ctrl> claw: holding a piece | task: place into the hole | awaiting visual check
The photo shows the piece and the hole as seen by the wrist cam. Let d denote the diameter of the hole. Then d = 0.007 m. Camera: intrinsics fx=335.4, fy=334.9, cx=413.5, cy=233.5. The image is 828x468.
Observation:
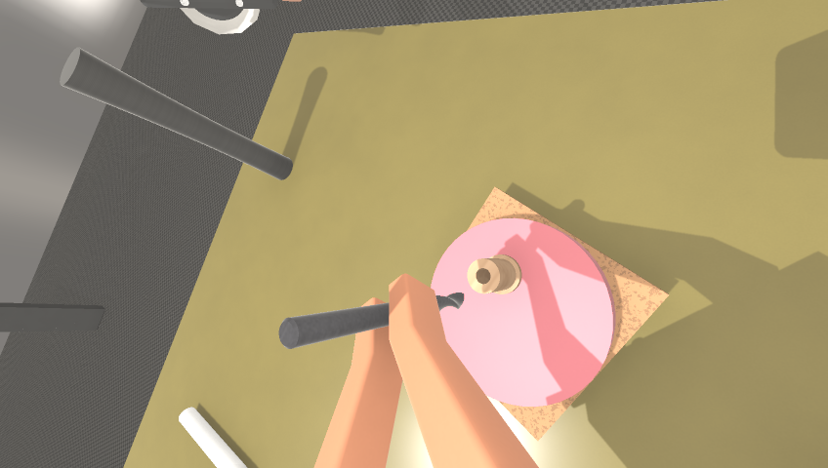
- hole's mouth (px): (483, 276)
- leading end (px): (460, 300)
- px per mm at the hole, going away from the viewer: 2.1
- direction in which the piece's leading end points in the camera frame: [0.57, 0.07, 0.82]
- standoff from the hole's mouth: 17.7 mm
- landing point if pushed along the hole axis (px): (478, 296)
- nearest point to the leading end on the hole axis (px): (465, 277)
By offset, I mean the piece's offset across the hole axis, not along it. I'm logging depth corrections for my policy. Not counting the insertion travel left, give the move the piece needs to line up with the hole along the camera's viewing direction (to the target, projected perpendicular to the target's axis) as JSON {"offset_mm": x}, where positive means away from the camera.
{"offset_mm": -3.9}
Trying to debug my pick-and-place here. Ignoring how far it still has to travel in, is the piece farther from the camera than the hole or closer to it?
Farther
